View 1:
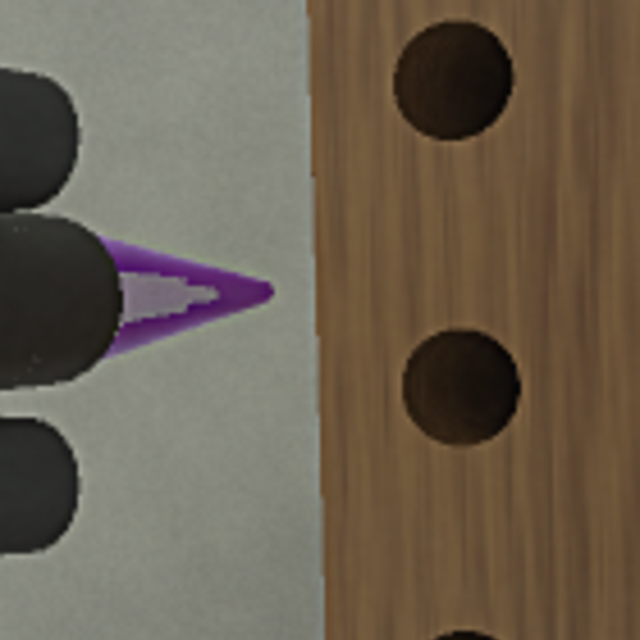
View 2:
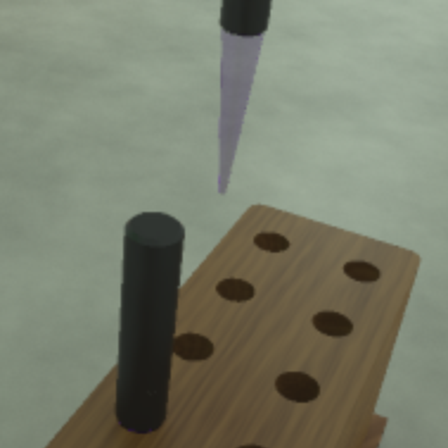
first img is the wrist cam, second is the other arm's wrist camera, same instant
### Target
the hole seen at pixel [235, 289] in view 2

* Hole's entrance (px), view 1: x=460, y=387
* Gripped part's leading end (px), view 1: x=261, y=292
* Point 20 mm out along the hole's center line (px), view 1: x=400, y=398
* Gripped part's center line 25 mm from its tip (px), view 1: x=153, y=296
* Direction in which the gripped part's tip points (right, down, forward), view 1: [0.46, -0.07, 0.88]
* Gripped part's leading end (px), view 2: x=222, y=192
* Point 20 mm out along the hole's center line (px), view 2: x=244, y=228
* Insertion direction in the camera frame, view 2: [-0.07, 0.79, 0.61]
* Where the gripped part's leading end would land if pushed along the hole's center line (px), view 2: x=213, y=260
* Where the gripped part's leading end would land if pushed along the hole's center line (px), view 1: x=340, y=289

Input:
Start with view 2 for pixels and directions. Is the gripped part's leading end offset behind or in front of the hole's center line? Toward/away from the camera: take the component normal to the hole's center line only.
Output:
Behind

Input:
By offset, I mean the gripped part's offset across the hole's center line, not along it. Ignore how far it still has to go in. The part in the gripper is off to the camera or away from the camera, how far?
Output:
Away from the camera, 12.5 mm.

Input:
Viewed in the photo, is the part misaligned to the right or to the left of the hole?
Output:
Left

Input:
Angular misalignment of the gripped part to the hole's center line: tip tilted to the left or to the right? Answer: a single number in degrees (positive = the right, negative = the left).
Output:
0

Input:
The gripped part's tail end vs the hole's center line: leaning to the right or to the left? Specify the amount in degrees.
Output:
0 deg
